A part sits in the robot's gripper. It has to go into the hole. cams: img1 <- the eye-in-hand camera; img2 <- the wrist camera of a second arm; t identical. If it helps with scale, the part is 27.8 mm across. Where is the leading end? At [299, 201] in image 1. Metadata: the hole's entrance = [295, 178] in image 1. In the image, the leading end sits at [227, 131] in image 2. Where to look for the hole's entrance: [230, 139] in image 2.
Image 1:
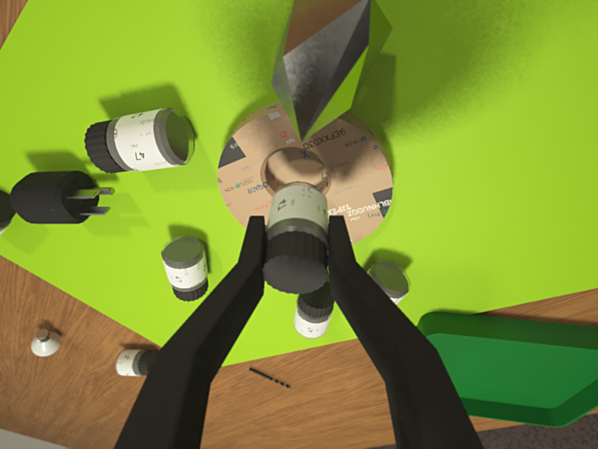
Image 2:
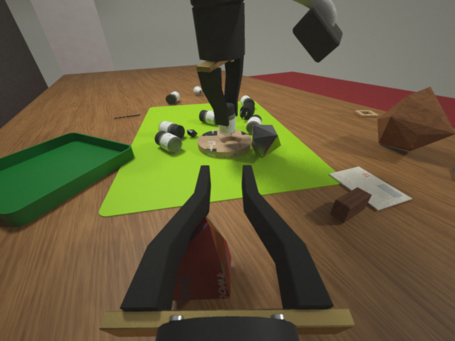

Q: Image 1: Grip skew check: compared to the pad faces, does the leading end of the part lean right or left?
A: right
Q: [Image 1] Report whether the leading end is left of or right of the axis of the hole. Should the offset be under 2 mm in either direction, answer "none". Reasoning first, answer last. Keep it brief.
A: Leading end at [299, 201], hole at [295, 178]
Gap along the axis ≈ 14.7 mm
Pushed straight in, it lands at [303, 184]
Its miss has a component of 8.9 px right
Scale that way ≈ 1.91 px/mm
Offset = 8.9 / 1.91 = 4.7 mm
Final answer: right
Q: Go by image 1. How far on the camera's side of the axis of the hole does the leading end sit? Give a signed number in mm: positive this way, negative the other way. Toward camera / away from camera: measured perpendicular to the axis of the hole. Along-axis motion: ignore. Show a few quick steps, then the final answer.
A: Image 1: leading end at [299, 201], hole at [295, 178]
Image 2: leading end at [227, 131], hole at [230, 139]
Let g be the gap along the axis, d the offset away from image 1's camera, and s the offset to the right in image 1
s ≈ 4.7 mm
In image 1 it looks 10.5 mm out along the axis: 0.6 g + 0.8 d - 0.02 s = 10.5
In image 2 it looks 12.3 mm out along the axis: 0.91 g + 0.25 d - 0.34 s = 12.3
Solving: g = 14.7 mm, d = 2.3 mm
Final answer: -2.3
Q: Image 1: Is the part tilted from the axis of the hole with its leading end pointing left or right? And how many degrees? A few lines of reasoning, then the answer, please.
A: Leading end at [299, 201]
30 mm back along its center line: [296, 246]
If it were straight, that would be at [289, 246]
The difference has a component of 6.9 px right
At about 2.32 px/mm, that's 6.9 / 2.32 = 3.0 mm
Its rear end leans asin(3.0 / 30) = 6° that way, so its leading end points left
Final answer: left, 6 deg
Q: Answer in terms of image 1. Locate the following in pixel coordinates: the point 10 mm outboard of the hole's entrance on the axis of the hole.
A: [292, 190]
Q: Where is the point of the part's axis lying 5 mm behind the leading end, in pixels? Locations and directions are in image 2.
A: [227, 129]
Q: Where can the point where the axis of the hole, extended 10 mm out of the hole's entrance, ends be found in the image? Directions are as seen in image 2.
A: [230, 133]
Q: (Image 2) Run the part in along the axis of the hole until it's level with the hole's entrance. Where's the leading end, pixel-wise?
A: [227, 139]
